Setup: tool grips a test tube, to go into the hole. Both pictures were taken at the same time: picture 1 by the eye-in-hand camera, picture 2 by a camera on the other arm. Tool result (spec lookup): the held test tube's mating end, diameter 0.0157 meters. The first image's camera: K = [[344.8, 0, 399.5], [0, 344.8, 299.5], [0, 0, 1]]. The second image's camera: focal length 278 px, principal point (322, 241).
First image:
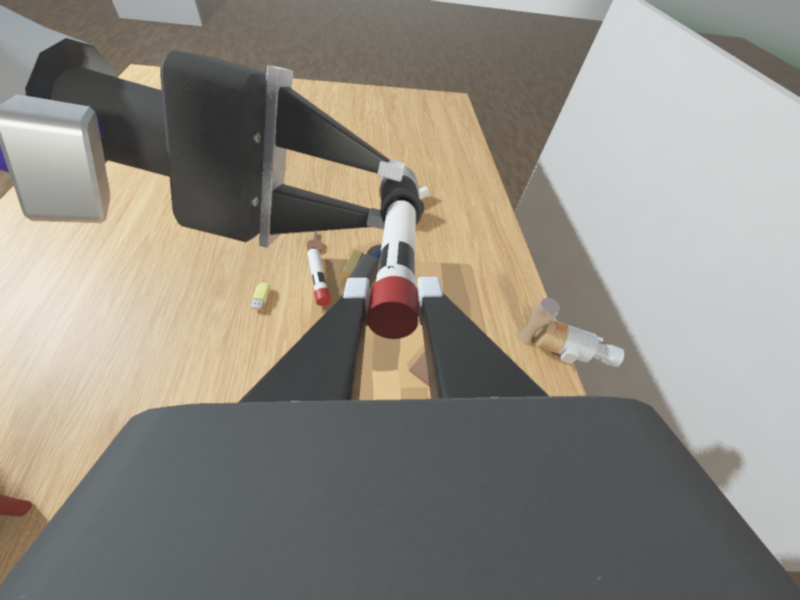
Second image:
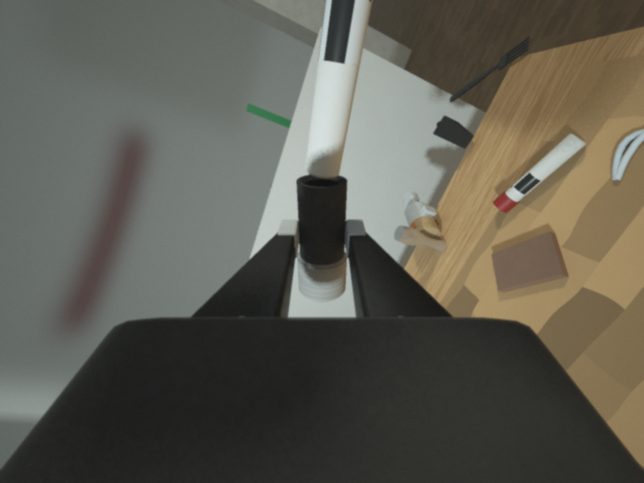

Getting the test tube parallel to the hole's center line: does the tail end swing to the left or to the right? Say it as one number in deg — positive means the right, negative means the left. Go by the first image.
4
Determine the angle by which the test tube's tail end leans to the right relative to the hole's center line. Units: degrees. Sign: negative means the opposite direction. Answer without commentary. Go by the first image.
-4
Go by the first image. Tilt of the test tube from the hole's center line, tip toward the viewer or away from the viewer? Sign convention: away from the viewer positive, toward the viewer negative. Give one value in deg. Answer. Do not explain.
-8
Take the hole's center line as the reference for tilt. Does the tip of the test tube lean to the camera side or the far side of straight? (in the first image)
It leans to the camera side, by 8°.
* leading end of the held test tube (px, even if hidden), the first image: (401, 213)
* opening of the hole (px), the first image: (401, 211)
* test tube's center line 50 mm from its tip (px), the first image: (397, 265)
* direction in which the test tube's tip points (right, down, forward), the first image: [0.04, -0.65, 0.76]
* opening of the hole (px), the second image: (321, 180)
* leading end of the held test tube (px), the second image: (321, 173)
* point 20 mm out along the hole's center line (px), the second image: (321, 133)
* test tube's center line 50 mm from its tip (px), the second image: (342, 38)
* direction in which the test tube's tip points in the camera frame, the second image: [-0.15, 0.86, 0.49]
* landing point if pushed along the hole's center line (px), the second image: (321, 180)
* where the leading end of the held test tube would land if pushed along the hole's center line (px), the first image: (401, 211)
